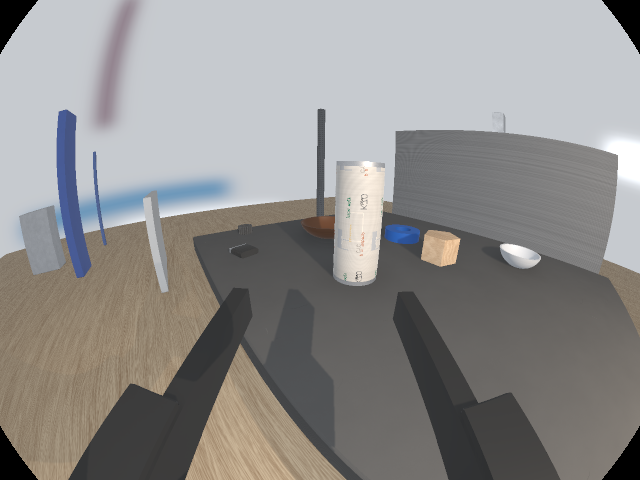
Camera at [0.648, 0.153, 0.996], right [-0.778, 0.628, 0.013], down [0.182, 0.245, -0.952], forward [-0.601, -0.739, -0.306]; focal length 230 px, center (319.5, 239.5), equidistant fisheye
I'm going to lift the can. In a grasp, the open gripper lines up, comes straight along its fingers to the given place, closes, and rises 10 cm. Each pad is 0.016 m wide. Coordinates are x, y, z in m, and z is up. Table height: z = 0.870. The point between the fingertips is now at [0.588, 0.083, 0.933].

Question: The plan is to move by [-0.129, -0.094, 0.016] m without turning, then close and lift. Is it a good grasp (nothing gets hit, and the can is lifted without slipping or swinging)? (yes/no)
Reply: yes

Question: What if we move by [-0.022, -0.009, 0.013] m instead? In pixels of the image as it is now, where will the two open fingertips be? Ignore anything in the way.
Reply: [279, 262] and [407, 264]

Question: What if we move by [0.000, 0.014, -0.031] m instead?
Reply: [270, 362] and [404, 362]

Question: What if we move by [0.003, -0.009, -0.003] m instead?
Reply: [239, 301] and [376, 305]

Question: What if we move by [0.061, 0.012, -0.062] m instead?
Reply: [183, 429] and [311, 454]

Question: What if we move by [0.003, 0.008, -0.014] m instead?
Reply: [255, 335] and [399, 337]

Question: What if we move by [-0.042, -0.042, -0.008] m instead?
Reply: [282, 268] and [379, 269]

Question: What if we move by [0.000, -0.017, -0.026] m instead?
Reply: [244, 324] and [363, 329]

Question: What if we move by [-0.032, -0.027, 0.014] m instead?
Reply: [279, 247] and [392, 249]
